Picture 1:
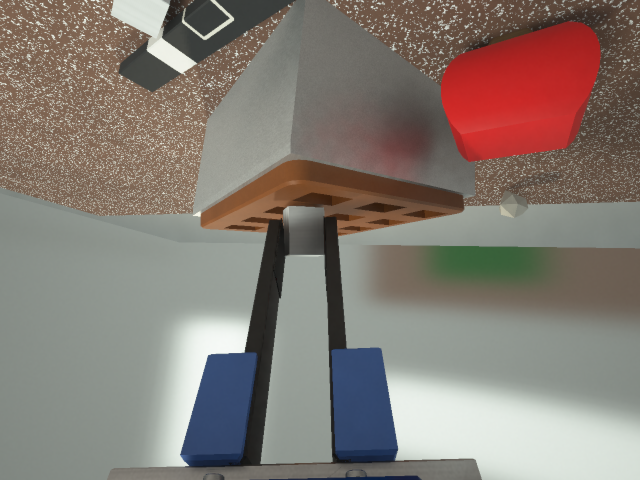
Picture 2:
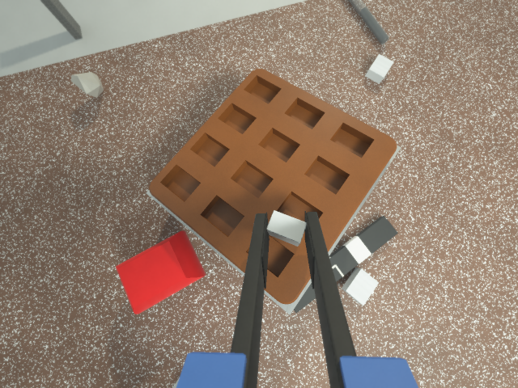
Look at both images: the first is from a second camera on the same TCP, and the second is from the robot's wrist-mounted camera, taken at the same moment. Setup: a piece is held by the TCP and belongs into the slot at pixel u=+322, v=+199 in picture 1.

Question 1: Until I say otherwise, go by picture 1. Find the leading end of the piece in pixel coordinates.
(303, 208)

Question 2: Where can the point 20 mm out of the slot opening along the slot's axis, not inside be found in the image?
(324, 240)

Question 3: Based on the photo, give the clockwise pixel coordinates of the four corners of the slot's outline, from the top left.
(291, 200), (311, 192), (353, 198), (332, 205)

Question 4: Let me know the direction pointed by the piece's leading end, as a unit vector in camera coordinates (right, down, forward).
[-0.03, -0.99, 0.12]

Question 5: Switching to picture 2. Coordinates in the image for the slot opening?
(269, 252)

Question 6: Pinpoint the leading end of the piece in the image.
(286, 232)

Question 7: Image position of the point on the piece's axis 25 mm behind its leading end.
(286, 226)

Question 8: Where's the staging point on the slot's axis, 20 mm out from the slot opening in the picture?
(267, 251)

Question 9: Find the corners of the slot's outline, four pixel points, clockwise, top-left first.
(262, 229), (294, 254), (277, 277), (245, 251)

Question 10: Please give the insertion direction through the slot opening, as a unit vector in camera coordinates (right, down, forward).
[0.09, 0.31, 0.95]

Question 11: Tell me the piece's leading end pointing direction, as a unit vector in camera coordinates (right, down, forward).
[0.09, 0.31, 0.95]

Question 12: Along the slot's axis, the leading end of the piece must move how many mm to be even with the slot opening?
1.3 mm

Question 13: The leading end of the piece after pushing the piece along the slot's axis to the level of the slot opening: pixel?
(286, 232)

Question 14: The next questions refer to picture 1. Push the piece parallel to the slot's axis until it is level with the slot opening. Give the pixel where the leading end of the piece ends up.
(303, 206)

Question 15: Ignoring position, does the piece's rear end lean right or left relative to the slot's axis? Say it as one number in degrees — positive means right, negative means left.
0

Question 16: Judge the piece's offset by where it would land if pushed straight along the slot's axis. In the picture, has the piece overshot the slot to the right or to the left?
It has overshot to the left.

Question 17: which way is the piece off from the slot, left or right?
left

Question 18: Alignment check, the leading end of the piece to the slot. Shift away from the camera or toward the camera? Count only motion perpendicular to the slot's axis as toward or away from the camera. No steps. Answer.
toward

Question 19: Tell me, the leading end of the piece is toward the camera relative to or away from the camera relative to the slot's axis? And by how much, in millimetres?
away, 13.0 mm

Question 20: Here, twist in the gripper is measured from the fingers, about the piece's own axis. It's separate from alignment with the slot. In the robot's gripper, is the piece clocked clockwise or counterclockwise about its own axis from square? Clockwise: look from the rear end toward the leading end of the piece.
clockwise

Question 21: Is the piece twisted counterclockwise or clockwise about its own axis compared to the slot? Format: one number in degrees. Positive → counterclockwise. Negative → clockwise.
15

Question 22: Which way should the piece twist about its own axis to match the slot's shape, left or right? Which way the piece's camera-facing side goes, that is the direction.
right

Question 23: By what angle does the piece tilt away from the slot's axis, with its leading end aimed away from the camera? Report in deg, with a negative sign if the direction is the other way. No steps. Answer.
0
